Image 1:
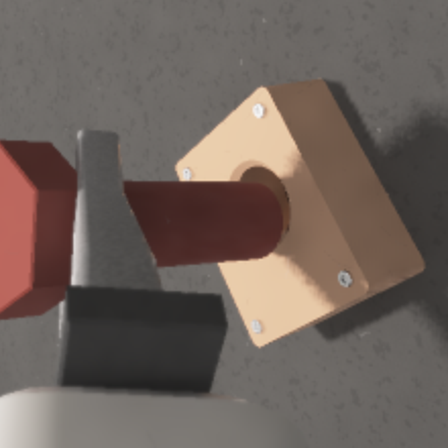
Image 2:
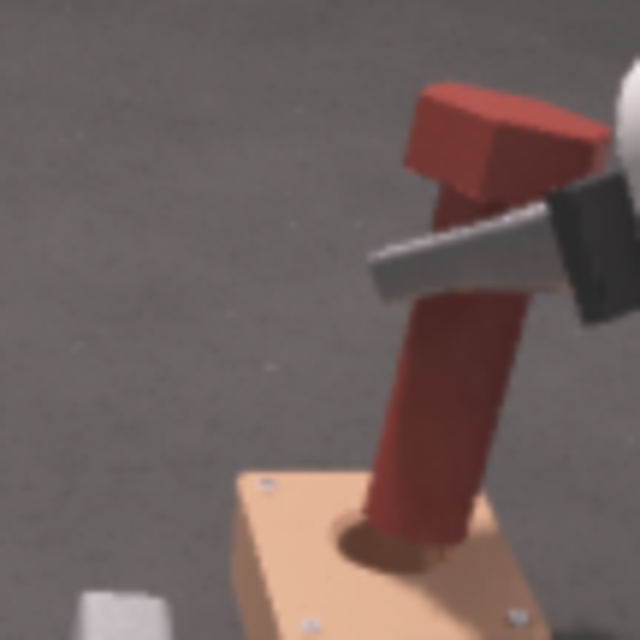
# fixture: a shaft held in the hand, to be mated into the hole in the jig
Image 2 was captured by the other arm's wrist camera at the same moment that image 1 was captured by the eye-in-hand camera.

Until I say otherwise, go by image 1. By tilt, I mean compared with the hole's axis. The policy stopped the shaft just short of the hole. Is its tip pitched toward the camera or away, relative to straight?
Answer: Its tip is pitched away from the camera.

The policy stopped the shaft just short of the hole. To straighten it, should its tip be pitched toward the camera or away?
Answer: Its tip should be pitched toward the camera.
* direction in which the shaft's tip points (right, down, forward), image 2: [-0.19, 0.89, 0.42]

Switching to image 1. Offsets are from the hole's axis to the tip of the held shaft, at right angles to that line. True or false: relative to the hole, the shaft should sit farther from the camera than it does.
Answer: True

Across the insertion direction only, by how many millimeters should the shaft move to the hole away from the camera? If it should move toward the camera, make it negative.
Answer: +4.0 mm
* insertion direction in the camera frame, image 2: [-0.05, 0.83, 0.55]
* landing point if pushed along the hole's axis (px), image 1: [270, 215]

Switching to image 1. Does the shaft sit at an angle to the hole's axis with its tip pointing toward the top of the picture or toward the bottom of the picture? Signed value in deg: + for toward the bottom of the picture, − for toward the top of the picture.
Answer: 9

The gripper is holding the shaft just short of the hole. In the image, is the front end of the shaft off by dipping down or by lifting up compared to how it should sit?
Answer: down
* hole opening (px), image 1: [257, 204]
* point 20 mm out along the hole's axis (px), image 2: [402, 452]
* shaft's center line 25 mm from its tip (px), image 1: [188, 222]
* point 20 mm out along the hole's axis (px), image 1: [205, 217]
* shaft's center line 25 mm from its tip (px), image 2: [445, 404]
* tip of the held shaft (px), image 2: [415, 522]
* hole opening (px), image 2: [391, 539]
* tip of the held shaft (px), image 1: [253, 220]
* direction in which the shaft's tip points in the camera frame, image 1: [0.77, 0.08, 0.64]
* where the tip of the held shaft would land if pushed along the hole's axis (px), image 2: [410, 552]
